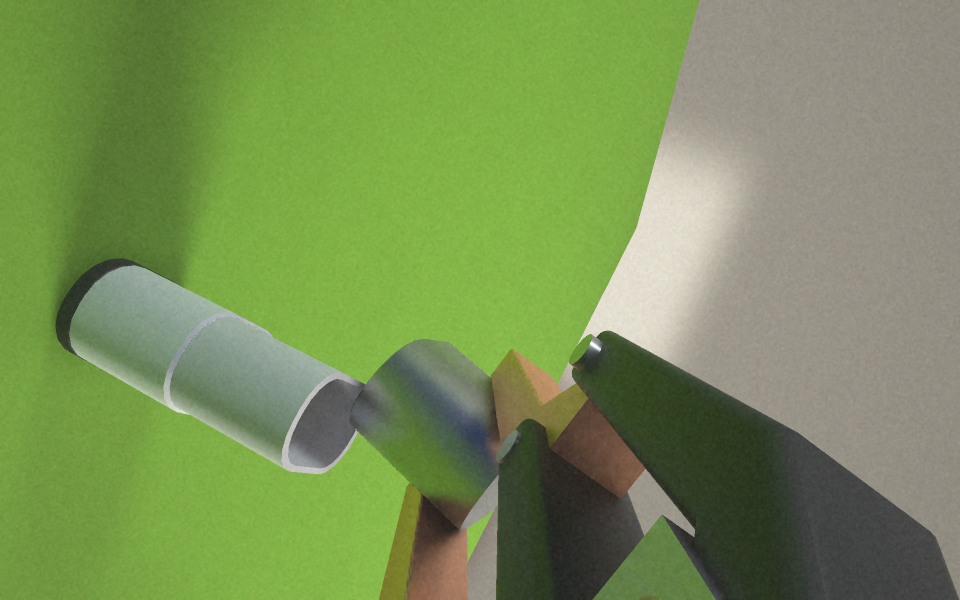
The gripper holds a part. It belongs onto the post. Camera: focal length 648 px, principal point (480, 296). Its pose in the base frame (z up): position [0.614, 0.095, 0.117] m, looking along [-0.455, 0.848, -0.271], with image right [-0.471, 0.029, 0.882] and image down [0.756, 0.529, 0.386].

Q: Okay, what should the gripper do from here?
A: Tilt the part's rear end 15° toward the top of the picture, pivoting on its leading end. Turn it 14° clockwise, as seen from its rear end. Move the part 13.4 mm toward the bottom of the picture and 15.6 mm to the near side. Then slide it straight on.
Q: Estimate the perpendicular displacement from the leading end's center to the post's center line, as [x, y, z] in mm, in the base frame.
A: [17.0, -11.6, 0.0]
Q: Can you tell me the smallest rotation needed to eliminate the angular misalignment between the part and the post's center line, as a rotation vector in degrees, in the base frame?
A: [4, -14, 0]
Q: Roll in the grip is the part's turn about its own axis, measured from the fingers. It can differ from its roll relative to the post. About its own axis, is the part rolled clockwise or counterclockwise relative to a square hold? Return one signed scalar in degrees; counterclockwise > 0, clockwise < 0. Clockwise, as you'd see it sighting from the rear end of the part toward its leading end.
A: 0
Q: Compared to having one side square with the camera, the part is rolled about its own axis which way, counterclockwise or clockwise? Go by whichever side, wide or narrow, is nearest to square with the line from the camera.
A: counterclockwise
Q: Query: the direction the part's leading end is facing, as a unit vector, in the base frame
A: [-0.24, -0.06, -0.97]
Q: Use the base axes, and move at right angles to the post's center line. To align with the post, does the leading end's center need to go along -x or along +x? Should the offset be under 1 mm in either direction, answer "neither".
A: +x
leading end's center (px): (404, 382)
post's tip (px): (330, 425)
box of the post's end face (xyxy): [282, 373, 370, 474]
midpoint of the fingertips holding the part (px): (478, 434)
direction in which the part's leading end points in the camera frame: [-0.74, -0.59, 0.32]
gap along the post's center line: 3.3 mm
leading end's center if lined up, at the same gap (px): (345, 433)
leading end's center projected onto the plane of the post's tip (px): (390, 375)
